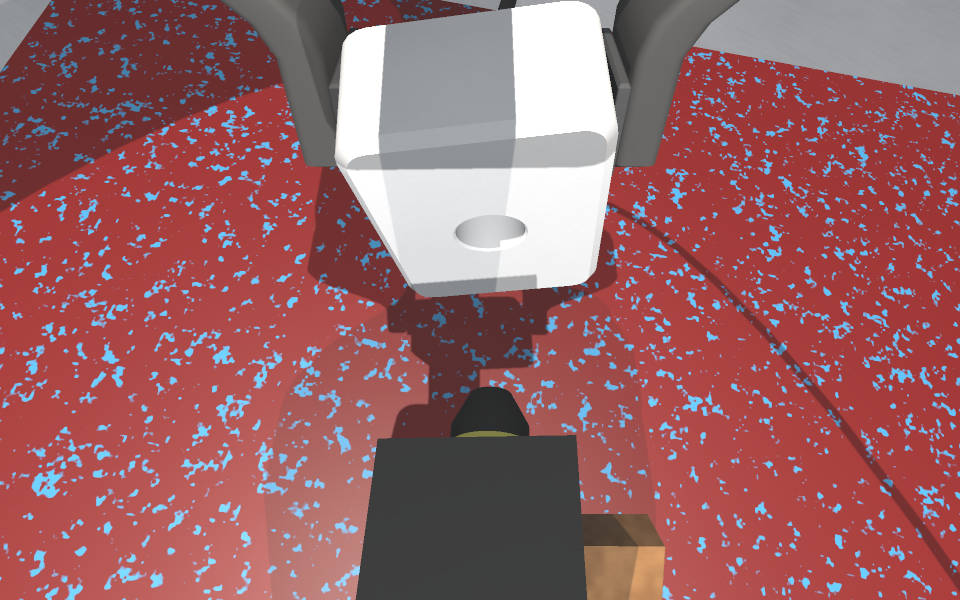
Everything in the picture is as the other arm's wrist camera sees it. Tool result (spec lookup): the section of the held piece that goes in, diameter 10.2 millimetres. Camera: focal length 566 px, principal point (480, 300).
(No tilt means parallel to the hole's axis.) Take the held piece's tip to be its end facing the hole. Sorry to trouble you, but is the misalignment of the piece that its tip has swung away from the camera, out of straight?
Yes
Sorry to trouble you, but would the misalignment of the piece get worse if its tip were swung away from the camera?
Yes
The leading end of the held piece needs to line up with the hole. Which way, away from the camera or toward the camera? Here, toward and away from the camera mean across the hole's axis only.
toward
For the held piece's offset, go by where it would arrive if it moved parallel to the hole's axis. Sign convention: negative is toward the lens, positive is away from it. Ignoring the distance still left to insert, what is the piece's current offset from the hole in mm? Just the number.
0.8
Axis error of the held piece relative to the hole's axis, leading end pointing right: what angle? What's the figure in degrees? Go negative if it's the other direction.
4
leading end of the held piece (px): (490, 395)
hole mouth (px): (490, 234)
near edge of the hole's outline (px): (489, 216)
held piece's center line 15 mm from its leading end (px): (488, 510)
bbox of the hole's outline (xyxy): [455, 216, 525, 250]
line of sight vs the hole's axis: 61 degrees
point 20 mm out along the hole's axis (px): (497, 362)
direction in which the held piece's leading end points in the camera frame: [0.03, -0.83, 0.56]
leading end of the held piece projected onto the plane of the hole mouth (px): (482, 237)
